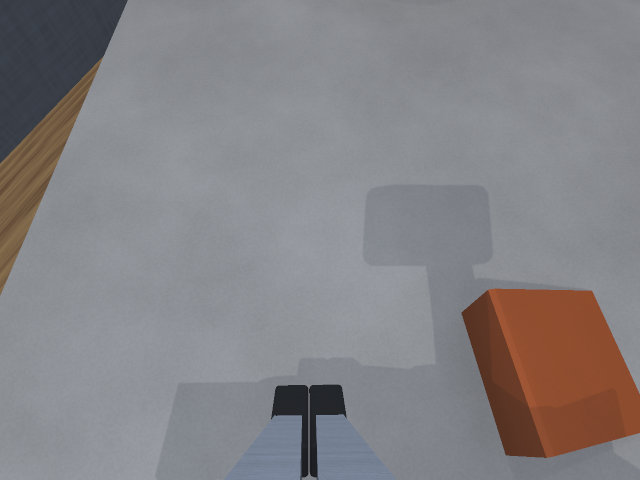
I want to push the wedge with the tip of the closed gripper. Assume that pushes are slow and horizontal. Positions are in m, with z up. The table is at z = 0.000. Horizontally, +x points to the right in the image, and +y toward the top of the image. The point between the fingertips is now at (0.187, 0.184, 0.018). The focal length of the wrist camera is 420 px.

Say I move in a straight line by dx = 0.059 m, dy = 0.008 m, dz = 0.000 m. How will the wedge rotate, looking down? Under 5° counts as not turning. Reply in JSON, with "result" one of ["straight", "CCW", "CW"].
{"result": "straight"}

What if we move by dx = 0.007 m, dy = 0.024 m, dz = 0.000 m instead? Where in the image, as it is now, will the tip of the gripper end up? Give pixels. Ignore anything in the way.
(334, 308)

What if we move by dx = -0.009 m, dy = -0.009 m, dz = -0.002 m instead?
(274, 435)

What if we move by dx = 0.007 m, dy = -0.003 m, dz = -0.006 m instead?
(333, 410)
